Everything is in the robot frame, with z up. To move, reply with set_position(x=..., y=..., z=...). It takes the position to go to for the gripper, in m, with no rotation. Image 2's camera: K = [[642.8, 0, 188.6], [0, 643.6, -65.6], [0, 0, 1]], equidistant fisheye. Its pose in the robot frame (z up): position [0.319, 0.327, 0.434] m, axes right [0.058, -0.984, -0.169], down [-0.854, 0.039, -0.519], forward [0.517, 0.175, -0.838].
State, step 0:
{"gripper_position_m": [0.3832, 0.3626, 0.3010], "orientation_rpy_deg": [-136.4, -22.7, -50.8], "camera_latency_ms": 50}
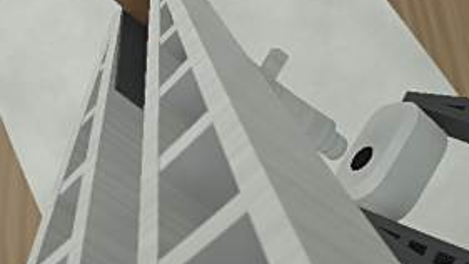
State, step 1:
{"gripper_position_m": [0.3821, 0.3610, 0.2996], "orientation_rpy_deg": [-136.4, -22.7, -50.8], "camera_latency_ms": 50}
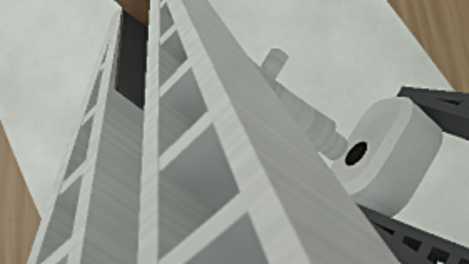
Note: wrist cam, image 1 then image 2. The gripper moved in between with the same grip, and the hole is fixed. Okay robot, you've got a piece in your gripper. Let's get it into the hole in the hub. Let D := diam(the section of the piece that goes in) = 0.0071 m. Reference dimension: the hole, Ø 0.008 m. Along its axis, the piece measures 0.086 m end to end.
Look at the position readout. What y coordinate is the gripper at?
0.3610 m
